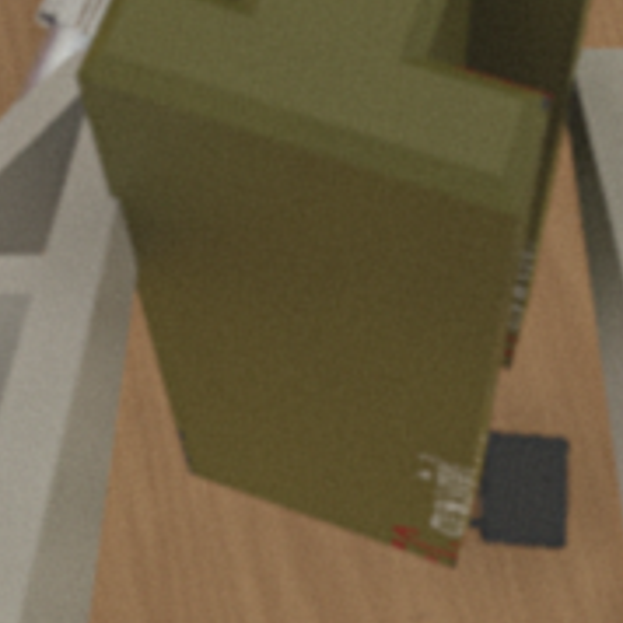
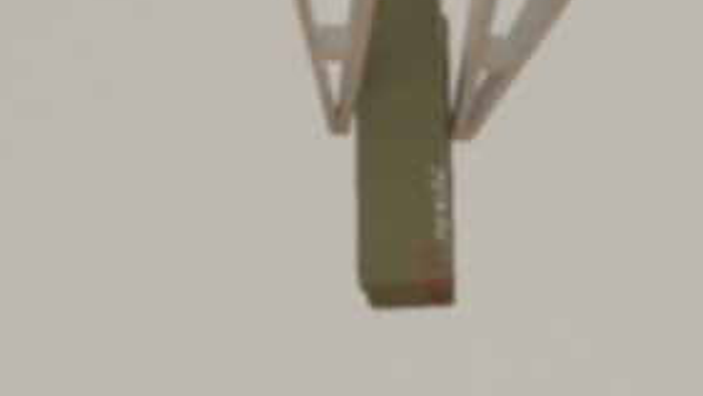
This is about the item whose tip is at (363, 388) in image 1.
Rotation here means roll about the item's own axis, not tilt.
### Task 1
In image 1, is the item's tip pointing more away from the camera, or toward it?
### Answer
Away
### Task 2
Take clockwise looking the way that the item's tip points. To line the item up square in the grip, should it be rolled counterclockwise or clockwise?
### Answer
Counterclockwise
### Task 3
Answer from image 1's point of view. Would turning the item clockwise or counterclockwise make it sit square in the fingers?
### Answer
Counterclockwise
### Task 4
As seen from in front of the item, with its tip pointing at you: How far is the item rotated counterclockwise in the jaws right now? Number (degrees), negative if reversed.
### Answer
18
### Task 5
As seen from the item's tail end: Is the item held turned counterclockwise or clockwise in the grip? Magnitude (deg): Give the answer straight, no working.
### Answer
18 degrees clockwise
